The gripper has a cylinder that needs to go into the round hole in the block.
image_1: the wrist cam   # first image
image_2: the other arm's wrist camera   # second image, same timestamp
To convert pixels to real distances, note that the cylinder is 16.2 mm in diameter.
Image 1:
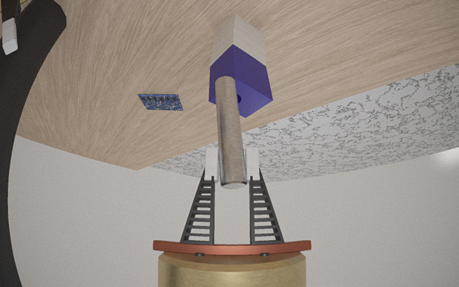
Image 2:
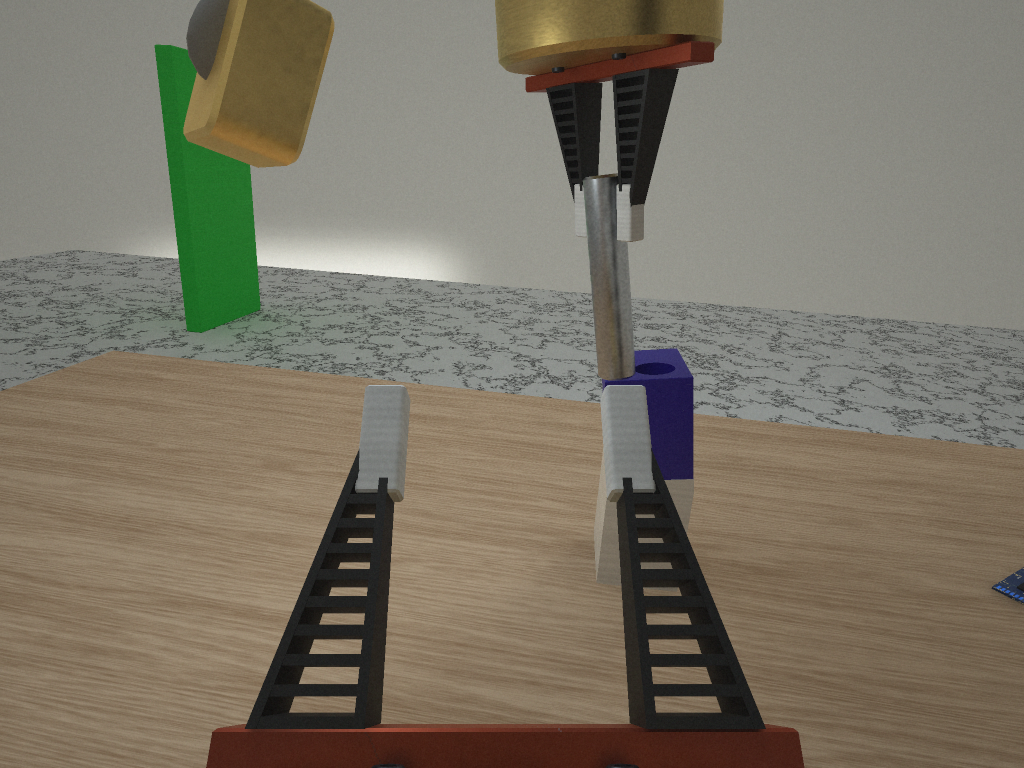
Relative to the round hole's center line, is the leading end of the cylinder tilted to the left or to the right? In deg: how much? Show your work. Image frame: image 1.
Leading end at [225, 82]
50 mm back along its center line: [229, 136]
If it were straight, that would be at [226, 137]
The difference has a component of 3.1 px to the right
At about 1.51 px/mm, that's 3.1 / 1.51 = 2.1 mm
Its back end leans asin(2.1 / 50) = 2° that way, so its leading end points to the left
Answer: Left, 2°
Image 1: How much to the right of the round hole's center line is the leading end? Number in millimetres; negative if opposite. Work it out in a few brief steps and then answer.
Leading end at [225, 82], round hole at [231, 99]
Gap along the axis ≈ 4.7 mm
Pushed straight in, it lands at [225, 78]
Its miss has a component of 5.5 px to the left
Scale that way ≈ 1.15 px/mm
Offset = 5.5 / 1.15 = 4.8 mm
Answer: -4.8
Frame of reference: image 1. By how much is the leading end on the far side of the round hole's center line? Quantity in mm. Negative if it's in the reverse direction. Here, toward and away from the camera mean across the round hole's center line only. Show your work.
Image 1: leading end at [225, 82], round hole at [231, 99]
Image 2: leading end at [617, 375], round hole at [654, 368]
Let g be the gap along the axis, d the offset away from image 1's camera, and s the offset to the right in image 1
s ≈ -4.8 mm
In image 1 it looks -14.2 mm out along the axis: 0.78 g + 0.63 d + 0.01 s = -14.2
In image 2 it looks -16.0 mm across the axis (right is positive): 0.69 d - 0.73 s = -16.0
Solving: g = 4.7 mm, d = -28.3 mm
Answer: -28.3
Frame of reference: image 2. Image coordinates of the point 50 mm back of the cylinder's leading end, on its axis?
[608, 260]
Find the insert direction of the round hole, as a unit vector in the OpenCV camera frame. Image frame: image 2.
[0.09, 0.95, 0.31]
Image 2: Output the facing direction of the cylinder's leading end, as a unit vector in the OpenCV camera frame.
[0.12, 0.95, 0.29]
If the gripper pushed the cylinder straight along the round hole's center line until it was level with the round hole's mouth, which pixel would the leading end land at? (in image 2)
[617, 385]
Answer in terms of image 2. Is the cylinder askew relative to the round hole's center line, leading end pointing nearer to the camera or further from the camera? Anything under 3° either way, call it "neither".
neither
